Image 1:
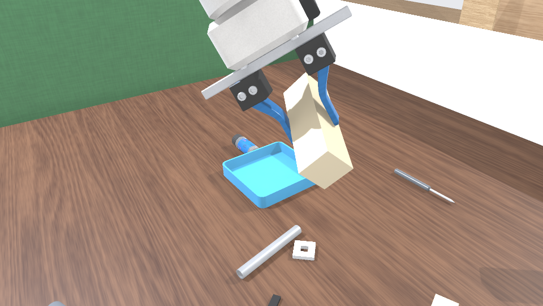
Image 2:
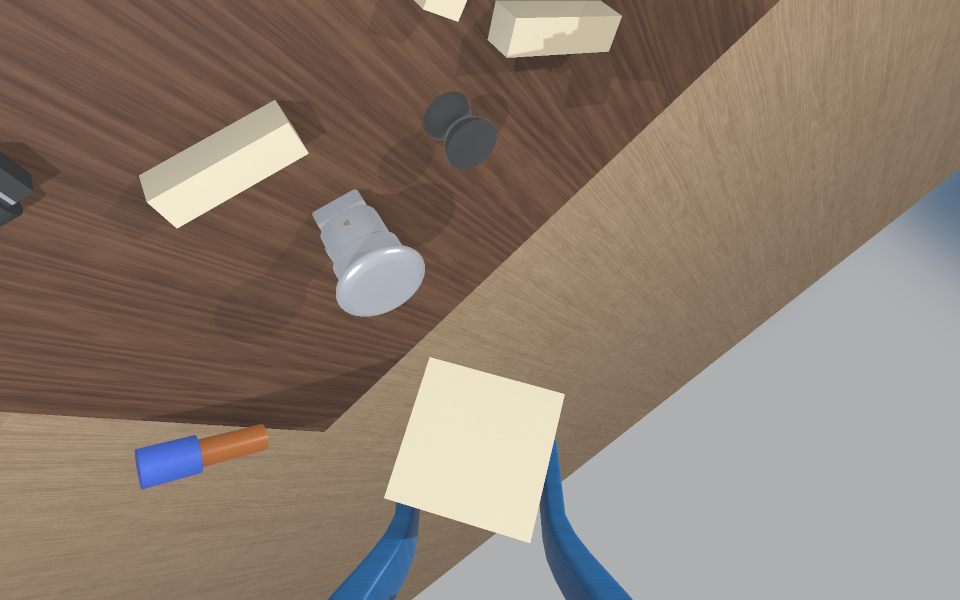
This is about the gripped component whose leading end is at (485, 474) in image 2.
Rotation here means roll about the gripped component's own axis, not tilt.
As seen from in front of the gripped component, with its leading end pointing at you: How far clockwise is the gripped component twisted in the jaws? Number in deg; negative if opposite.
-15.9
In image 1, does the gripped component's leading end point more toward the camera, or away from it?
Toward
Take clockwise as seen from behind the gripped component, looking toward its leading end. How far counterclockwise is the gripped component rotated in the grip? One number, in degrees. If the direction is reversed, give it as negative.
-15.9
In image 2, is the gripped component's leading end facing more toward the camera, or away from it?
Away
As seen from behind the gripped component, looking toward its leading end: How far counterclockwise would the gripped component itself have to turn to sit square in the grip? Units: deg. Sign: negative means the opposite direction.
15.9
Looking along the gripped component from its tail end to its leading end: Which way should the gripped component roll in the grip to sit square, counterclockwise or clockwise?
Counterclockwise
